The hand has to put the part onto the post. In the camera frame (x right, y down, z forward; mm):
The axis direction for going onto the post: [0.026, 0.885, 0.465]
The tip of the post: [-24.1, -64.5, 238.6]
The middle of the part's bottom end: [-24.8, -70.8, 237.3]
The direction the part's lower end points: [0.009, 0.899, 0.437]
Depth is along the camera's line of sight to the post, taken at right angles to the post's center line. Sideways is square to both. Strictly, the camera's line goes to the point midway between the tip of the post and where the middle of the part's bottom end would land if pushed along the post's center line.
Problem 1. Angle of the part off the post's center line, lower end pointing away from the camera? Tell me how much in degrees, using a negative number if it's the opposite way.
-2
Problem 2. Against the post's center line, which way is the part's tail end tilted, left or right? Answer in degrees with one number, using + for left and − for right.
-1
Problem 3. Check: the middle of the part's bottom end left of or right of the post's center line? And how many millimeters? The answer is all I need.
0.4 mm left
